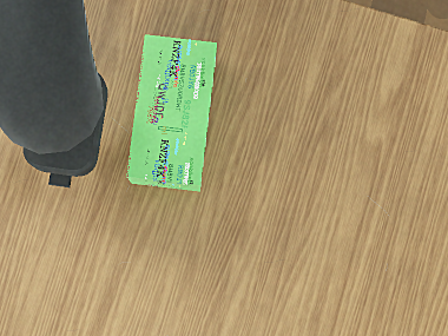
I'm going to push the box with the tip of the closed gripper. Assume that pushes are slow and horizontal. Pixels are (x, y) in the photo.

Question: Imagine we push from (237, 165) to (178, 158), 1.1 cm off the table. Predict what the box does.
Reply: It slides, and turns clockwise by about 20° (seen from above).
